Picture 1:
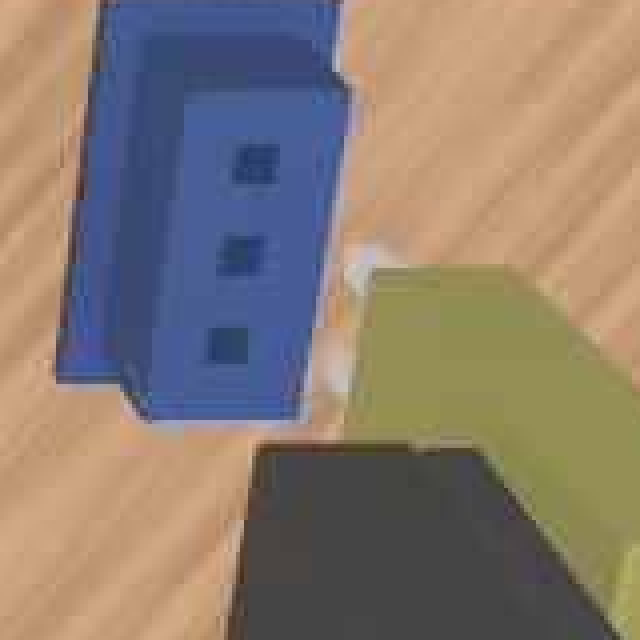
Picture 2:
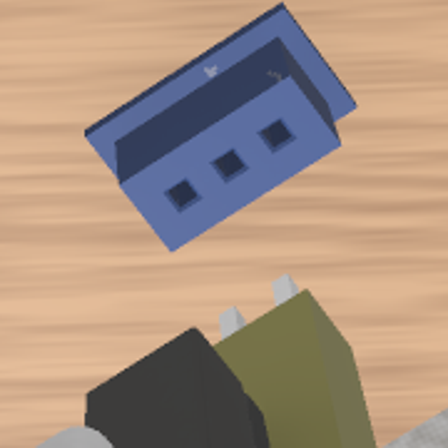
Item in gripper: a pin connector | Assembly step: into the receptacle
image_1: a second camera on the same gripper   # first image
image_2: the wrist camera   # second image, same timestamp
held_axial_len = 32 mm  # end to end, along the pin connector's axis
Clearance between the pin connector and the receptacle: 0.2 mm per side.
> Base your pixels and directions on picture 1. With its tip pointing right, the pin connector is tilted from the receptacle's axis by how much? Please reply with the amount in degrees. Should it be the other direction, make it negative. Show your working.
Tip at (344, 363)
10 mm back along its center line: (430, 465)
If it were straight, that would be at (424, 467)
The difference has a component of 6.1 px right
At about 23.58 px/mm, that's 6.1 / 23.58 = 0.3 mm
Its back end leans asin(0.3 / 10) = 2° that way, so its tip points left
Answer: -2

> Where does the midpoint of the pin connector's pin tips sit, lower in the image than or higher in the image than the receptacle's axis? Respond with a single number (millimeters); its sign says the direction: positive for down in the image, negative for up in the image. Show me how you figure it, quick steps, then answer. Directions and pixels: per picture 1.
Tip at (344, 363), receptacle at (244, 259)
Gap along the axis ≈ 19.0 mm
Pushed straight in, it lands at (218, 200)
Its miss has a component of 60.2 px up in the image
Scale that way ≈ 18.23 px/mm
Offset = 60.2 / 18.23 = 3.3 mm
Answer: -3.3

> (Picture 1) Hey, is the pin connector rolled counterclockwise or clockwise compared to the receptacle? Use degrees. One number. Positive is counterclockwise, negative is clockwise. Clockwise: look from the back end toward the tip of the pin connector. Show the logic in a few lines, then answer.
Across its tip, its midline runs from (327, 364) to (361, 363)
Matched to the receptacle, that would run from (327, 364) to (361, 363)
So it's rolled about 0°
Answer: 0

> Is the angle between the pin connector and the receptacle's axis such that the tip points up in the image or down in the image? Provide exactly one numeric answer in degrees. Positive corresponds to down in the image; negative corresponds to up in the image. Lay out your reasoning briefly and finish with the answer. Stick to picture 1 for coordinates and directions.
Tip at (344, 363)
10 mm back along its center line: (430, 465)
If it were straight, that would be at (424, 467)
The difference has a component of 2.0 px up in the image
At about 21.39 px/mm, that's 2.0 / 21.39 = 0.1 mm
Its back end leans asin(0.1 / 10) = 1° that way, so its tip points down in the image
Answer: 1

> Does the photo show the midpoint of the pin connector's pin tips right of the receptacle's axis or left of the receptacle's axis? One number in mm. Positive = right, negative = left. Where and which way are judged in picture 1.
-1.8

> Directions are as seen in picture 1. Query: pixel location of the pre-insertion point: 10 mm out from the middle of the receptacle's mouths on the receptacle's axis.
(308, 343)

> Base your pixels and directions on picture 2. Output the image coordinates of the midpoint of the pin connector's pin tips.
(231, 317)

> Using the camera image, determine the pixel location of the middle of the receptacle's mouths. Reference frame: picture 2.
(229, 165)

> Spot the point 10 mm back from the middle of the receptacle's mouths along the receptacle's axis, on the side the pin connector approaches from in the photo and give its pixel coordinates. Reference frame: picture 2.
(241, 222)

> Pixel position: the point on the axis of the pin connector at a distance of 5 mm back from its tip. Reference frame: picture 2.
(236, 352)

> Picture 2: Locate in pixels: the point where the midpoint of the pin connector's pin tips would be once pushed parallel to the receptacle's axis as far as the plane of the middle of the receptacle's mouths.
(210, 199)
